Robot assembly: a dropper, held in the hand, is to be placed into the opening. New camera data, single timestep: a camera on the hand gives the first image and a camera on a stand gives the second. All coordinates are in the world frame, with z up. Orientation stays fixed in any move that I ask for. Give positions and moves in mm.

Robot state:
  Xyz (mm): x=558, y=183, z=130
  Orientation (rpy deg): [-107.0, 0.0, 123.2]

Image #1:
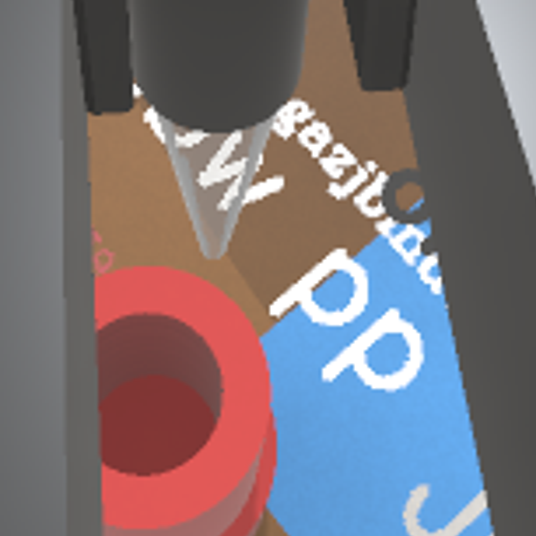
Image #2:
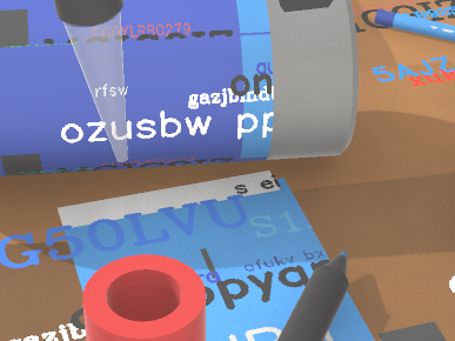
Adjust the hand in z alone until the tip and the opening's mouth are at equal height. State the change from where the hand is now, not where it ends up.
x=0, y=0, z=-27

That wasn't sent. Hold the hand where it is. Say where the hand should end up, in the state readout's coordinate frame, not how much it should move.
x=558, y=183, z=130
